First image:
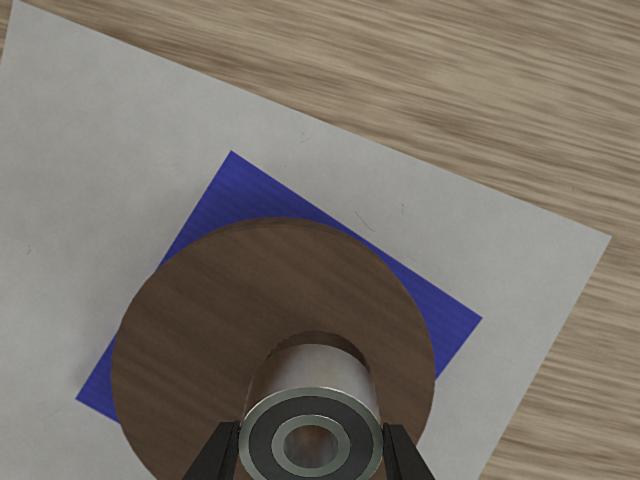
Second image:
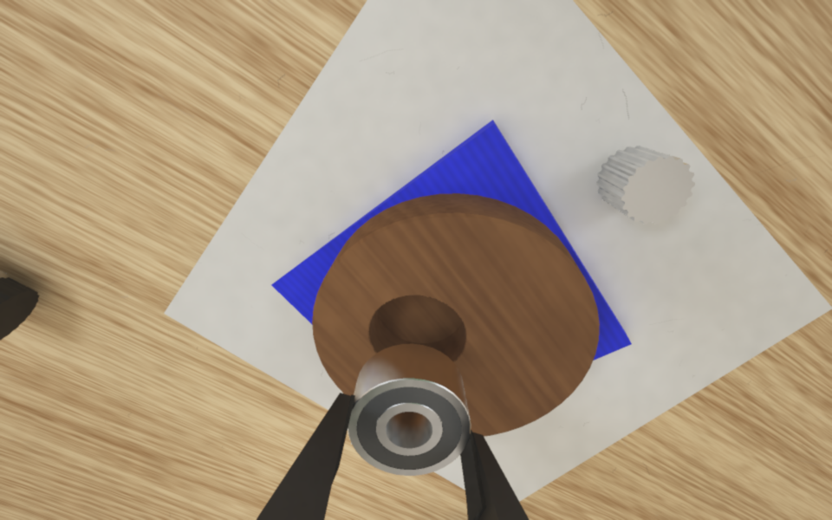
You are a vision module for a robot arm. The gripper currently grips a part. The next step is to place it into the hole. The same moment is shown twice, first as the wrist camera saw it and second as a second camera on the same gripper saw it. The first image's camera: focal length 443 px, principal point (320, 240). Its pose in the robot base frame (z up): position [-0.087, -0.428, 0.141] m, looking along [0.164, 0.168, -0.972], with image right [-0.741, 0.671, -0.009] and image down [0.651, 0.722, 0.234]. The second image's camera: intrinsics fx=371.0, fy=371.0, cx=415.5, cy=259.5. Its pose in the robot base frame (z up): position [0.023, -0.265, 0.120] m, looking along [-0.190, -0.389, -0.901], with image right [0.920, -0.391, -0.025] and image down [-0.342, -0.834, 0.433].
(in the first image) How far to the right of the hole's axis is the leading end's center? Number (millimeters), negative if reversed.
-1.4
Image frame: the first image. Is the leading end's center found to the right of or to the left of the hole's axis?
Left
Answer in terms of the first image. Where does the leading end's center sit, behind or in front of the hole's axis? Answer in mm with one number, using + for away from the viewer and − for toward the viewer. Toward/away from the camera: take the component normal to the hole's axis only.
-7.5
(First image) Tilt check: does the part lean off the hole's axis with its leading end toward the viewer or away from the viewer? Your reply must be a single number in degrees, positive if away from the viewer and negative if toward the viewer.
-10
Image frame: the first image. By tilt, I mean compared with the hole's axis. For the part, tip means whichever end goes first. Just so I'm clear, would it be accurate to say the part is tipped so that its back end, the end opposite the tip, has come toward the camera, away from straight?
No
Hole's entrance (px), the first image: (315, 384)
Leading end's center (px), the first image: (312, 398)
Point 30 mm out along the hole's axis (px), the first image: (317, 429)
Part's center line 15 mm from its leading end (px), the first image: (311, 432)
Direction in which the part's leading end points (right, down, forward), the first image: [0.00, -0.34, 0.94]
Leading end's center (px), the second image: (410, 390)
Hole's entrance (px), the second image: (417, 336)
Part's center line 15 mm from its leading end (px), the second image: (409, 417)
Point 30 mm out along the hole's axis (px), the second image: (410, 388)
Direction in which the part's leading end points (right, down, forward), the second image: [0.00, -0.34, 0.94]
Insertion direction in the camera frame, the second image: [0.08, -0.47, 0.88]
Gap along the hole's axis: 23.8 mm
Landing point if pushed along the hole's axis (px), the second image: (415, 349)
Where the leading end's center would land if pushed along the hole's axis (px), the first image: (311, 366)
